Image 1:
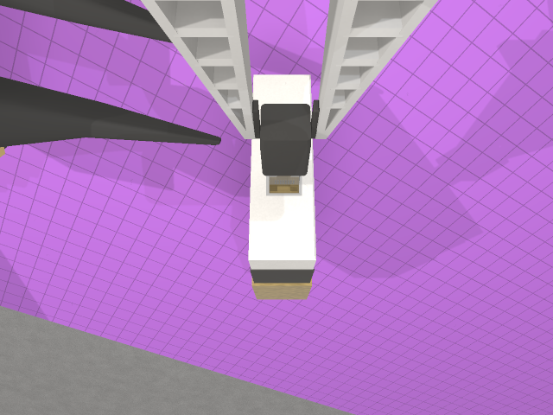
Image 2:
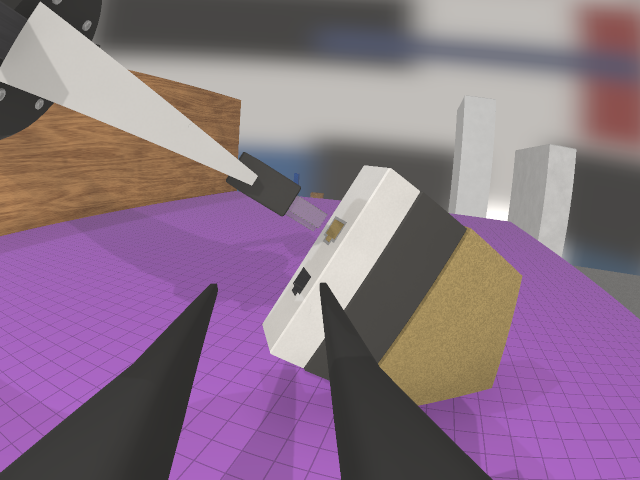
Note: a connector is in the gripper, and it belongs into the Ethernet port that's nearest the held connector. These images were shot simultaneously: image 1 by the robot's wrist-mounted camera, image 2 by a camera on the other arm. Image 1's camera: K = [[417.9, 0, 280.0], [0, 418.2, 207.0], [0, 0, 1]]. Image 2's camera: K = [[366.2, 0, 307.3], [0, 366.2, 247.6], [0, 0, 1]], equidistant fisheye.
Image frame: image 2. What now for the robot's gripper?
It's lined up and straight, so slide it straight in.
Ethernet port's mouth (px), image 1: (284, 185)
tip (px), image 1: (284, 177)
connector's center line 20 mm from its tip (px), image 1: (284, 153)
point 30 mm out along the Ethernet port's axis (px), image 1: (284, 150)
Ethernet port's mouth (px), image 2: (334, 228)
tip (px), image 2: (319, 219)
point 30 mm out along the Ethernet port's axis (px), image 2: (274, 190)
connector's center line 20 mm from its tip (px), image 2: (278, 193)
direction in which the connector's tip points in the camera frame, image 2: [0.81, 0.48, 0.33]
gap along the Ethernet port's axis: 8 mm
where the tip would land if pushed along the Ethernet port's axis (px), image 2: (334, 228)
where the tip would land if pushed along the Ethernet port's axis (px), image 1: (284, 185)
